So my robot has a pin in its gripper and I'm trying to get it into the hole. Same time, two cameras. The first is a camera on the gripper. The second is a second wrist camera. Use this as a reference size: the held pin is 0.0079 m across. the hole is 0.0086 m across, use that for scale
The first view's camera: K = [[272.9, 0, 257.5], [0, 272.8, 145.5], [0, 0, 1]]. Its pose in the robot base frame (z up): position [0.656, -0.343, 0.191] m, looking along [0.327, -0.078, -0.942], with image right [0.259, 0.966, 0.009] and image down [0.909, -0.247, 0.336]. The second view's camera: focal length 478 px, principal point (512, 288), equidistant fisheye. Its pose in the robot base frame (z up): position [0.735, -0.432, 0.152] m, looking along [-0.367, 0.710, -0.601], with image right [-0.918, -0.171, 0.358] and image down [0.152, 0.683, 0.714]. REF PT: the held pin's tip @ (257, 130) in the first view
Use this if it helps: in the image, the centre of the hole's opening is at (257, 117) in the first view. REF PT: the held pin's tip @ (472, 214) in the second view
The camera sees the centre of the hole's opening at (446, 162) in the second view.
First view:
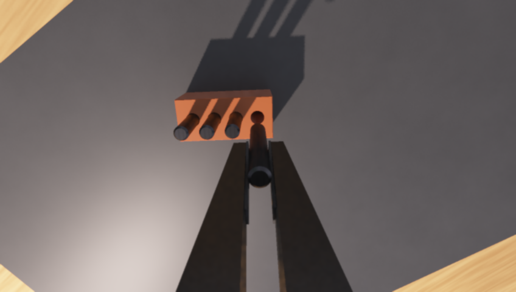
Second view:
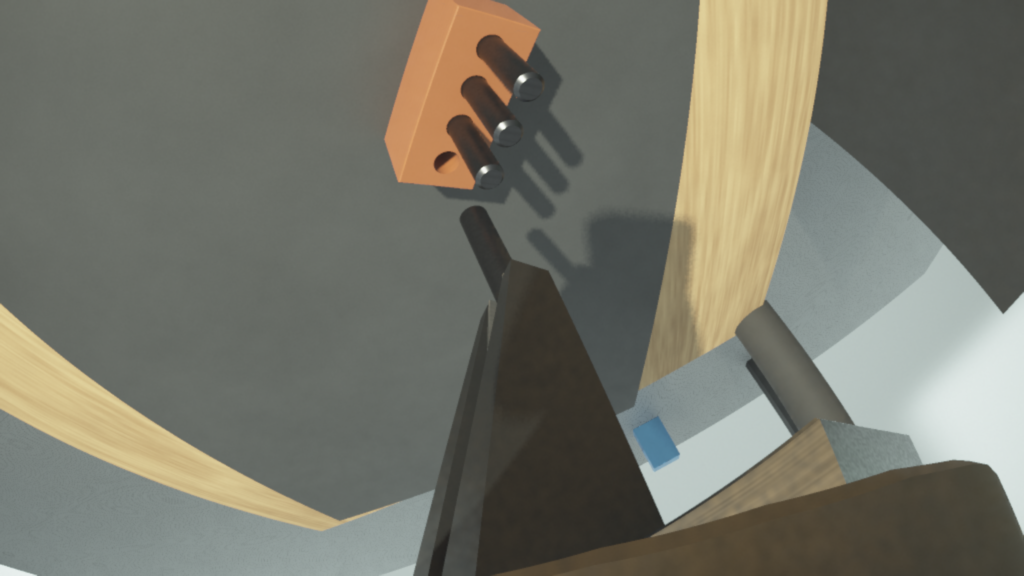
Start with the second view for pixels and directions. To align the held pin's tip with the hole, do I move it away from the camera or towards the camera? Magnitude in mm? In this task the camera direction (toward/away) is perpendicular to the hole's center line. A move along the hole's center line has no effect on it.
0.0 mm
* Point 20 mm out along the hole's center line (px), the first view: (257, 126)
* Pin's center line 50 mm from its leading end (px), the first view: (259, 171)
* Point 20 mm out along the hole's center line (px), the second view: (464, 199)
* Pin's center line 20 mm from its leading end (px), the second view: (496, 264)
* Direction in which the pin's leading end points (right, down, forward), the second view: [-0.36, -0.72, 0.60]
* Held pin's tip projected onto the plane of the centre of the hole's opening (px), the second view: (446, 162)
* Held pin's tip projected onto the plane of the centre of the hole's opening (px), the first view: (257, 117)
